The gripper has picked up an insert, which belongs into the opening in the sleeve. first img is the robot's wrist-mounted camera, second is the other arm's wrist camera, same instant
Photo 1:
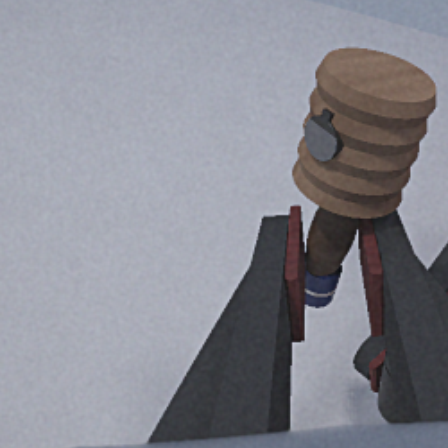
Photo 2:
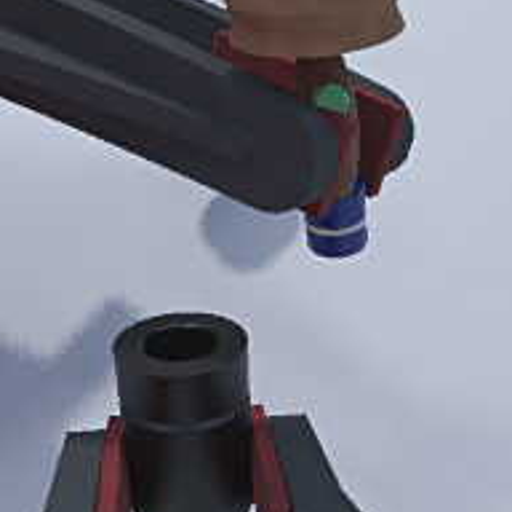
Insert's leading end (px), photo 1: (314, 294)
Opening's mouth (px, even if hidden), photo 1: (426, 341)
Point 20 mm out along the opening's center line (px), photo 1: (442, 271)
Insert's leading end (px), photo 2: (337, 243)
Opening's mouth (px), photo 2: (180, 342)
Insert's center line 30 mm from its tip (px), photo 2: (315, 14)
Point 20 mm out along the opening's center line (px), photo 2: (167, 176)
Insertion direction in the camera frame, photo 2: [0.05, 0.83, 0.55]
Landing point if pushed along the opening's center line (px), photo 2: (337, 286)
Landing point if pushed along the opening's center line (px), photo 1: (313, 314)
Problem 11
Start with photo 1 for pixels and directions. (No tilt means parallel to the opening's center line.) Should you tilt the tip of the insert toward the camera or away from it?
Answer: away
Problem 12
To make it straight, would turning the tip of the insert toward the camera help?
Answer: No
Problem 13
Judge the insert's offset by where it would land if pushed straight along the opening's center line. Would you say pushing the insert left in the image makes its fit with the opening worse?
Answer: Yes
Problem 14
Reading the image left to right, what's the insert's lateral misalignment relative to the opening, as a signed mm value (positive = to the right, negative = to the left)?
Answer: -24 mm
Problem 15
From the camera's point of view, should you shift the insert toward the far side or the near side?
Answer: The near side
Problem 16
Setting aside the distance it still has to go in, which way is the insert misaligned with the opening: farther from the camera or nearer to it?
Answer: Farther
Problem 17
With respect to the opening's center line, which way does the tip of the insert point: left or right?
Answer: Left
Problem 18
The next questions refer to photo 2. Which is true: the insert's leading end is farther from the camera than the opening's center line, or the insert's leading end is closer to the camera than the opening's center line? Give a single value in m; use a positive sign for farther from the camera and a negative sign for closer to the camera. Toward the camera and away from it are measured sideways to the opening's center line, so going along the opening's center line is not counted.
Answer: +0.014
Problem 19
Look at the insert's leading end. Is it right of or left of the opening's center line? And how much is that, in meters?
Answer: Right, 0.019 m
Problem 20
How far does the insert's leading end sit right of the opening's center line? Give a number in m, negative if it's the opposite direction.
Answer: +0.019
